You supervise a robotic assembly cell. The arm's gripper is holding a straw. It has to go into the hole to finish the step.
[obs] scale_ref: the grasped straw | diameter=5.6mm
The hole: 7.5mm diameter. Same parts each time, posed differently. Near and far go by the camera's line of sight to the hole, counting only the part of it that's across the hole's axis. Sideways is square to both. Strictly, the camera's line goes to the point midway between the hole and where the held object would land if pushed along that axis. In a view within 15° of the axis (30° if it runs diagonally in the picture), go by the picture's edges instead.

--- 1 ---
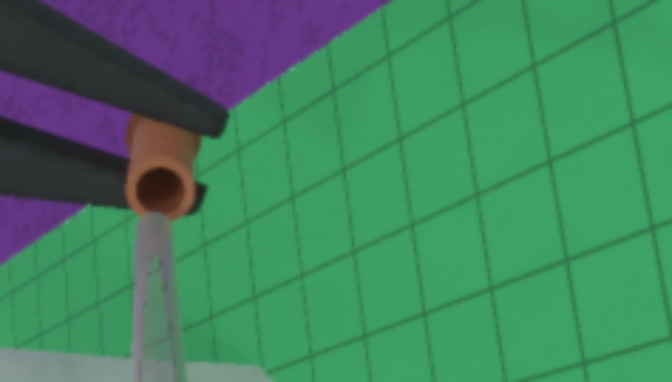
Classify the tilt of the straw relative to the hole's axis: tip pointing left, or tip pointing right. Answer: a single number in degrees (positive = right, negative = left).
-1
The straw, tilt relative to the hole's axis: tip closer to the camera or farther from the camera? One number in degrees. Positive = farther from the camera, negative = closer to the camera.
5
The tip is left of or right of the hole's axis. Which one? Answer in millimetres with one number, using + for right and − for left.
-1
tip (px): (154, 230)
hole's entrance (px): (160, 191)

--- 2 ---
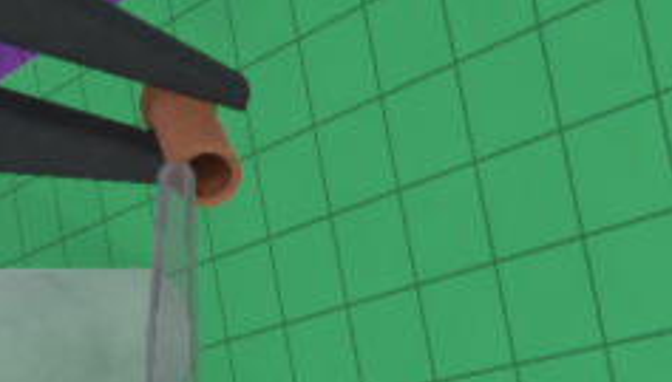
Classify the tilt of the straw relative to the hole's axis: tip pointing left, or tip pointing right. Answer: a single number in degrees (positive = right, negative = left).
5
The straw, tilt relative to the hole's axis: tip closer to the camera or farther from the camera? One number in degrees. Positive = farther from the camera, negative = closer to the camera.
8
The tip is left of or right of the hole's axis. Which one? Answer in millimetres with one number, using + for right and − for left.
-4
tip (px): (176, 179)
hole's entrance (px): (207, 175)

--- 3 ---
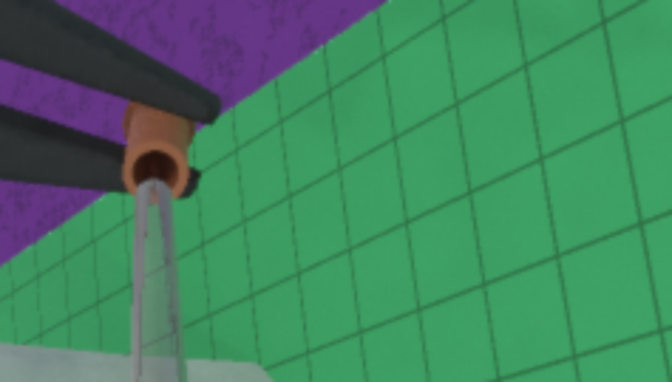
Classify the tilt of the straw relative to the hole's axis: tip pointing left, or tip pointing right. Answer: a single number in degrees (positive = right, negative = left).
-2
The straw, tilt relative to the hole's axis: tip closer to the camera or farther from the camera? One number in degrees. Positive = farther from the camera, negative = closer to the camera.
2
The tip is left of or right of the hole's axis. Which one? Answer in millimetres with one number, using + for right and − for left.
0
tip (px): (153, 198)
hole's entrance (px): (155, 173)

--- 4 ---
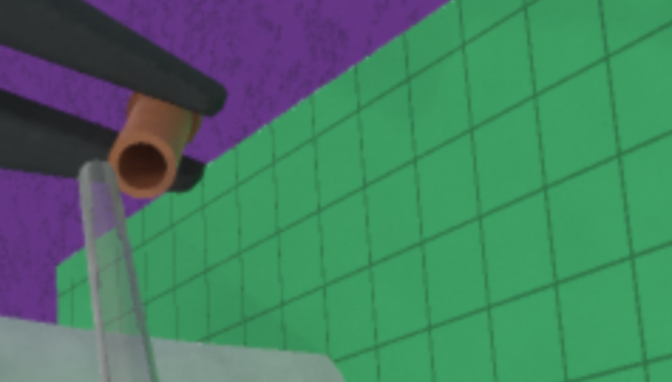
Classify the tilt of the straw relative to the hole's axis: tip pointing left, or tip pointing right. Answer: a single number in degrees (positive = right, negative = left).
-10
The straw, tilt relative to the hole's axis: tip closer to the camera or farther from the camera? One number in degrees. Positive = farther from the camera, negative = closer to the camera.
5
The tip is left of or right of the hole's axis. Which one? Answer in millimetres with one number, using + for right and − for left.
-5
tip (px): (97, 178)
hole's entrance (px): (142, 166)

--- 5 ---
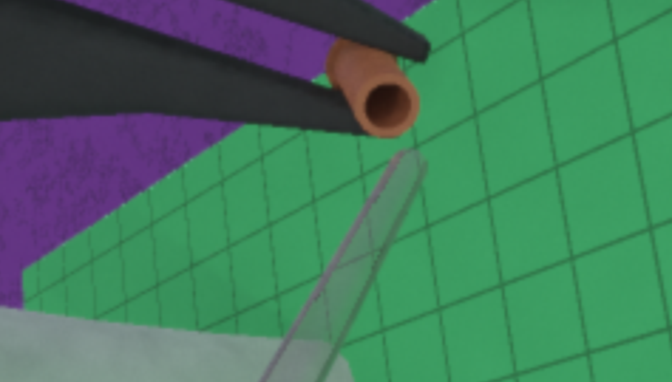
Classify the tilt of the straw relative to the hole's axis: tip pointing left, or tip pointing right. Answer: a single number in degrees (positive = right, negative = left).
16
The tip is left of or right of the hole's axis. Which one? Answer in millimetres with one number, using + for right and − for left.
-2
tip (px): (409, 167)
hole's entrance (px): (387, 106)

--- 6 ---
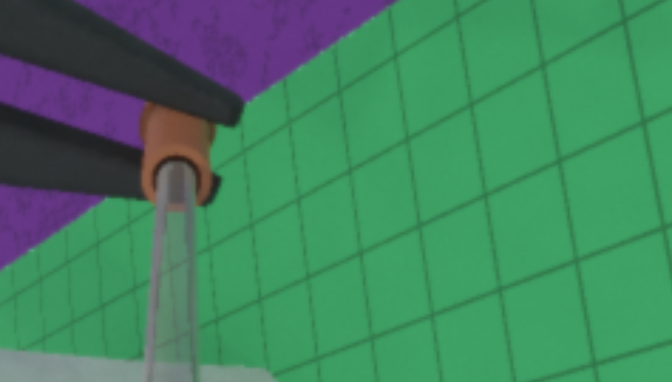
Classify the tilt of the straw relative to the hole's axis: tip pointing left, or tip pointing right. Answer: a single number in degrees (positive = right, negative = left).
0
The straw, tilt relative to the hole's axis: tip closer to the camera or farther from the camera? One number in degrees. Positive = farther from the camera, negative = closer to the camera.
0
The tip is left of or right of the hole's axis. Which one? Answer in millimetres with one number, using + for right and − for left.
0
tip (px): (176, 179)
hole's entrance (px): (176, 179)

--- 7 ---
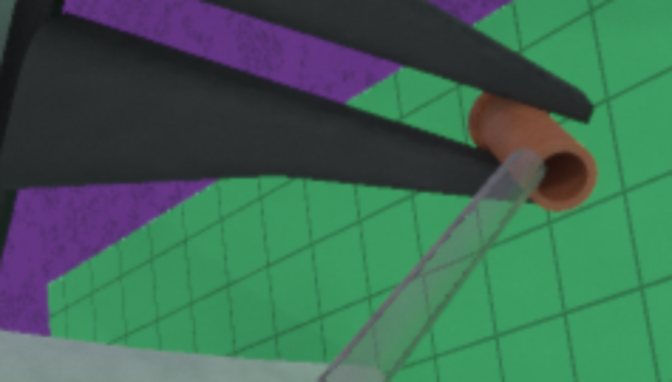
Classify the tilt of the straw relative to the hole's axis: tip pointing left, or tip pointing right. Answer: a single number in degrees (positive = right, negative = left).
26
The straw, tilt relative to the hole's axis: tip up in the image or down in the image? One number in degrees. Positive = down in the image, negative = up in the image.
-2
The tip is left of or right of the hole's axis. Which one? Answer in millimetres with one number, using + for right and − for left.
-6
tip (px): (525, 168)
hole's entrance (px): (561, 177)

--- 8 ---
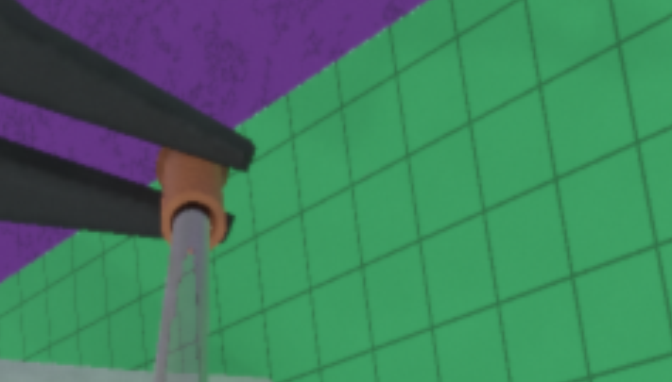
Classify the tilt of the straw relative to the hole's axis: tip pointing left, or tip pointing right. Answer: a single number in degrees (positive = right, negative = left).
1
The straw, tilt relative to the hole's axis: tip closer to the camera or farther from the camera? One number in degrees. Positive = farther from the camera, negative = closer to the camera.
5
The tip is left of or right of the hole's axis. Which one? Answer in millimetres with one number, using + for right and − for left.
0
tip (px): (191, 228)
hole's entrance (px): (193, 223)
